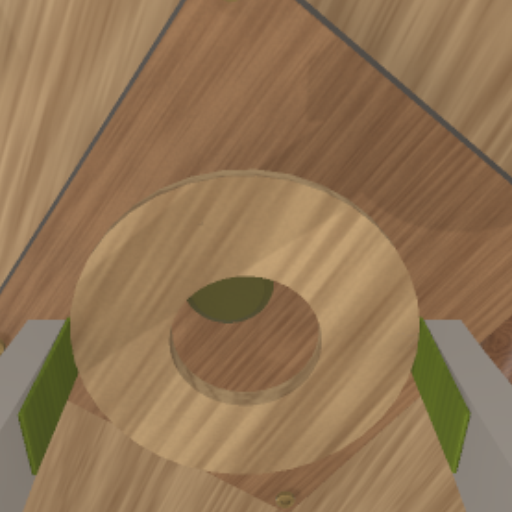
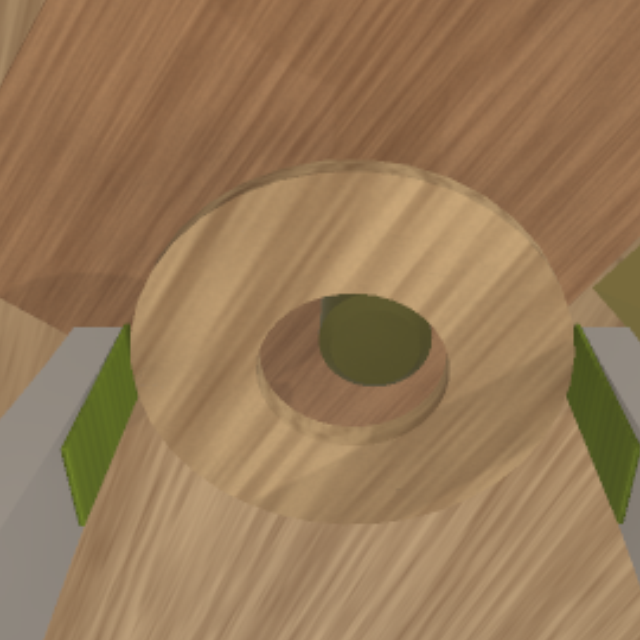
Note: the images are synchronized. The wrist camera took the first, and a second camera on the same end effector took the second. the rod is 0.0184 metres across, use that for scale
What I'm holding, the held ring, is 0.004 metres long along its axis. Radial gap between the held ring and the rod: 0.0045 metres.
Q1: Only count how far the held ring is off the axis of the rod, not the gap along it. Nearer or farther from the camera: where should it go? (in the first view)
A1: nearer
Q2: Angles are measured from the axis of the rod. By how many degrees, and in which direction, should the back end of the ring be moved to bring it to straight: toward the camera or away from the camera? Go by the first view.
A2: 2°, away from the camera
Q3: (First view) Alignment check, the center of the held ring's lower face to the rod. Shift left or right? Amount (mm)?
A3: Left, 4 mm
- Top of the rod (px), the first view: (227, 289)
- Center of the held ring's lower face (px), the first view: (245, 332)
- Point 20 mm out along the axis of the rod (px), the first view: (223, 350)
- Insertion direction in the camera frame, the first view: [-0.01, -0.47, 0.88]
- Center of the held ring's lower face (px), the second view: (353, 356)
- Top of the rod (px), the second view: (375, 348)
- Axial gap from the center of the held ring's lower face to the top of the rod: 8 mm
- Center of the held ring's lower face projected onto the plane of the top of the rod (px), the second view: (353, 325)
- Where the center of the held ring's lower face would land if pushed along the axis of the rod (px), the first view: (245, 308)
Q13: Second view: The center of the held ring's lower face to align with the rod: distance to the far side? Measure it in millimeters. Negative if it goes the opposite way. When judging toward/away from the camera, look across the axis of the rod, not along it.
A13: 4
